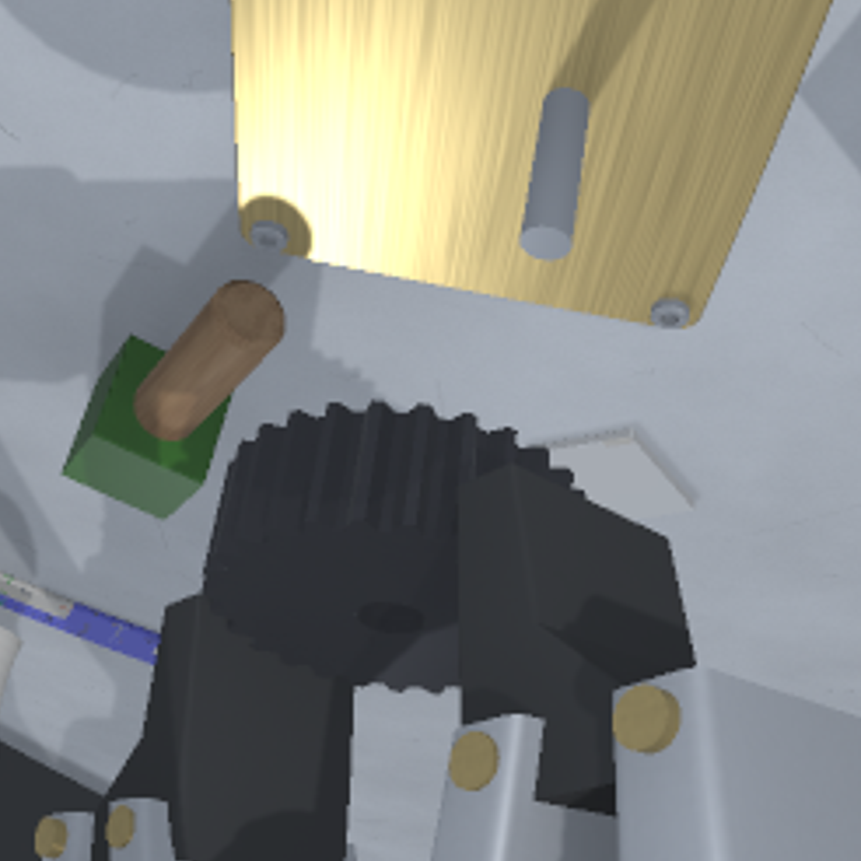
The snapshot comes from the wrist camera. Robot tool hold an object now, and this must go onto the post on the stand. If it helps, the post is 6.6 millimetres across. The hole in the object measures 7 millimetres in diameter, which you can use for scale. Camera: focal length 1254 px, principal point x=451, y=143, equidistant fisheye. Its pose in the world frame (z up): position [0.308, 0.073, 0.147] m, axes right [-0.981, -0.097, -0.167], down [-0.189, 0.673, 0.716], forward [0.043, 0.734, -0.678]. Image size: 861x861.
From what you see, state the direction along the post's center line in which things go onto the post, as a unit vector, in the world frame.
[0.00, 0.00, -1.00]

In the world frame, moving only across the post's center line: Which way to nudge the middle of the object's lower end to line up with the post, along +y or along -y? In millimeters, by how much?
+y, 3.8 mm

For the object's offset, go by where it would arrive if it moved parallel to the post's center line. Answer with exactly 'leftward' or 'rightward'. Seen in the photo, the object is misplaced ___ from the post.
leftward

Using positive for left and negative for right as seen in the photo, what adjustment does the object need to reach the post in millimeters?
-10.0 mm

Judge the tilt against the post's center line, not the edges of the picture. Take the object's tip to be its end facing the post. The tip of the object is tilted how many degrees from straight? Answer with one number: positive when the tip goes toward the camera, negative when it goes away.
-5°

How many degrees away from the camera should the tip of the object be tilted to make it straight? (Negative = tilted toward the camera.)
-5°

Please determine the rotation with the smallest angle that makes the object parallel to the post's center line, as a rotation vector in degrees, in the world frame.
[-5, 4, 0]

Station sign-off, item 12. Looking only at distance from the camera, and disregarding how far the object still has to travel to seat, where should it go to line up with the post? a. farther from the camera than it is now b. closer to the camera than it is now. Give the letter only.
a

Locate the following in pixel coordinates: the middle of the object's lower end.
x=406, y=507

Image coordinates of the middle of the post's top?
x=545, y=243

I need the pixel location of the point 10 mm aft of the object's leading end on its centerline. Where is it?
x=394, y=591

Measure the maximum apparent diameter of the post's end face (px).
52 px

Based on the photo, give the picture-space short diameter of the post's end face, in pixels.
33 px

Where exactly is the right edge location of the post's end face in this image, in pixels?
x=571, y=248

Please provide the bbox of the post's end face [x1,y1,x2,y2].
[519, 226, 571, 260]

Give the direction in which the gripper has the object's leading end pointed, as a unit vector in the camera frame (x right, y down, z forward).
[0.09, -0.67, 0.74]

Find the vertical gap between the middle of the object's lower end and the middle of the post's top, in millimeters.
41.2 mm

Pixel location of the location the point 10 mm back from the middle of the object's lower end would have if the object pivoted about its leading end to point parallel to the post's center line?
x=387, y=594

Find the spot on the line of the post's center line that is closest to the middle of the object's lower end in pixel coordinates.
x=497, y=540

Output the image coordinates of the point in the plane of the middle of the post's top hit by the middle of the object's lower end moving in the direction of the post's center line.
x=469, y=209
